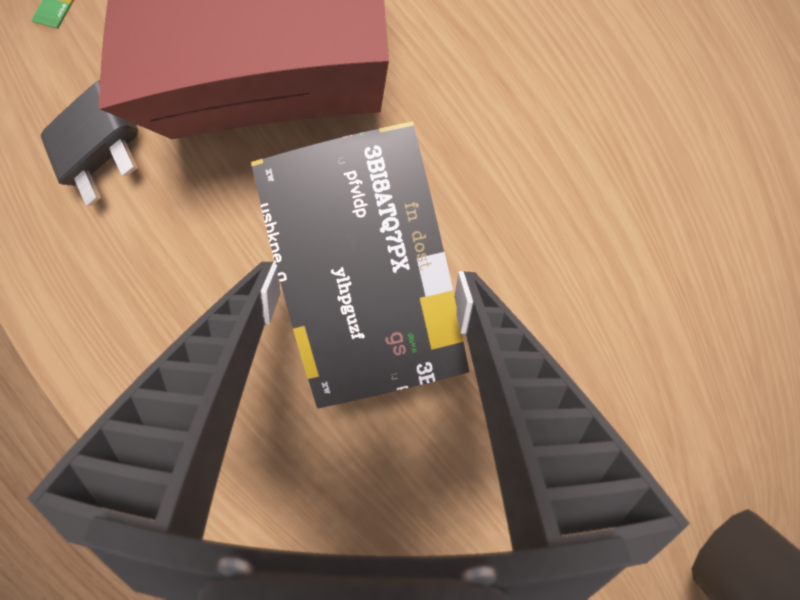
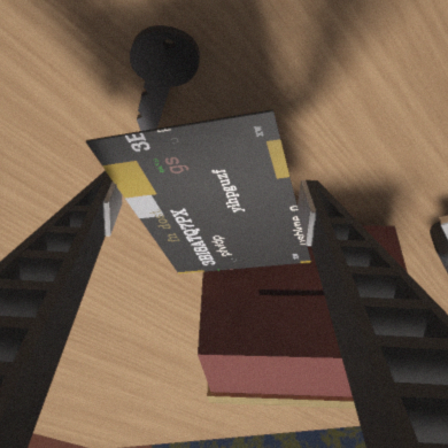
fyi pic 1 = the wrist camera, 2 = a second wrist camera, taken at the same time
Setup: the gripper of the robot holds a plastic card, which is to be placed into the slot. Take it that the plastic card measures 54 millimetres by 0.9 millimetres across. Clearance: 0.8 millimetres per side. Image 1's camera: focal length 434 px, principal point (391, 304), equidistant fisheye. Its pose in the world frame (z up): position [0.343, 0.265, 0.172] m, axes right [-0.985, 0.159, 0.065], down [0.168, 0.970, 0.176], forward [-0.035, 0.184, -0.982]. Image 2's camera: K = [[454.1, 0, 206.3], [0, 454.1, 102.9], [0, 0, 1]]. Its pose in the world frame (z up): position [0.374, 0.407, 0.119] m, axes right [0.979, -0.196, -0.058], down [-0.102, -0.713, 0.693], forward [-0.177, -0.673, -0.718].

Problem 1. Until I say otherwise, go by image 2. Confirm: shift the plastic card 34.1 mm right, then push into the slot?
No. Swing the plastic card's back end 9° right, pivoting on its tip. Then make that move, and push it straight in.
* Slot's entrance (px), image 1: (225, 106)
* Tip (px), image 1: (330, 139)
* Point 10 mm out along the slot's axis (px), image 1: (225, 134)
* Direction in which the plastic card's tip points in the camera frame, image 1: [-0.23, -0.96, -0.17]
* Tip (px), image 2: (242, 267)
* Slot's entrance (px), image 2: (327, 292)
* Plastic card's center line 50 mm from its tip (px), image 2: (209, 198)
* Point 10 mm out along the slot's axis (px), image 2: (329, 281)
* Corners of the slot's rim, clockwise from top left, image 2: (259, 289), (397, 290), (399, 296), (259, 295)
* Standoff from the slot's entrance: 15.4 mm
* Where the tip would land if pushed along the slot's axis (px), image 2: (244, 284)
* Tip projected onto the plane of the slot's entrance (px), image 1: (328, 95)
